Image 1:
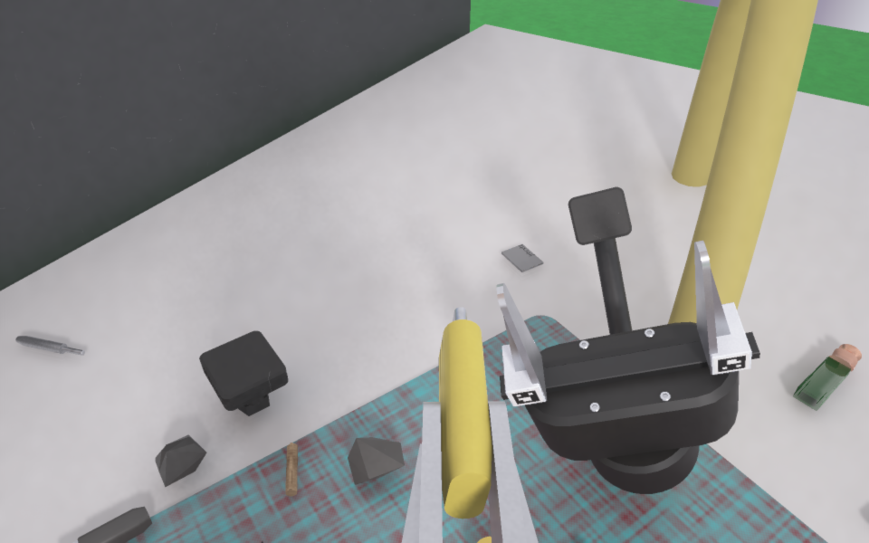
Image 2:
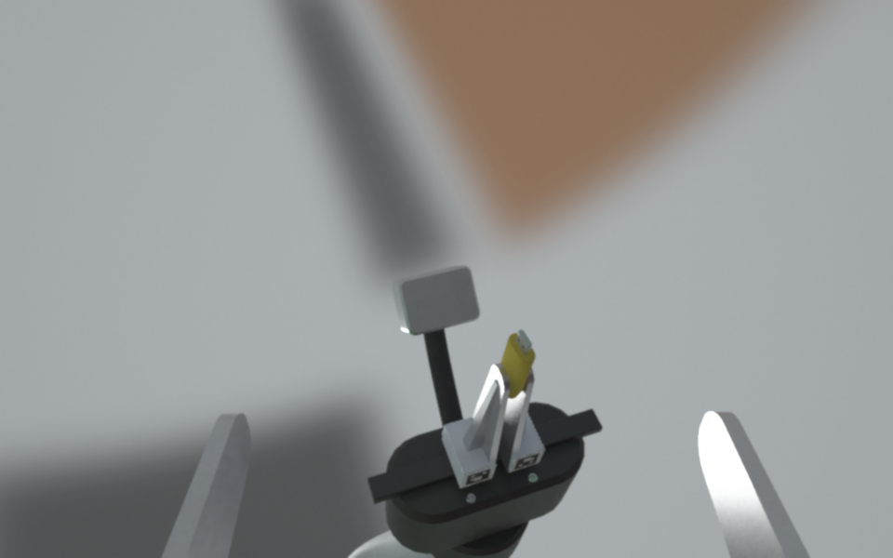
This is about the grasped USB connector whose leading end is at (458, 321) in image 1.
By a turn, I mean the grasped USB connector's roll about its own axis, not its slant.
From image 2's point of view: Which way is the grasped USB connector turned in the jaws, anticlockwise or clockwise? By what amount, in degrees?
Anticlockwise, 7.3°
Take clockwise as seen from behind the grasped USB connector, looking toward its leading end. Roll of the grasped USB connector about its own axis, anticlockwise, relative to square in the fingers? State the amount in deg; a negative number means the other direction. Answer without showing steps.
-7.3
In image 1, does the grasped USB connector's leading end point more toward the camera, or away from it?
Away
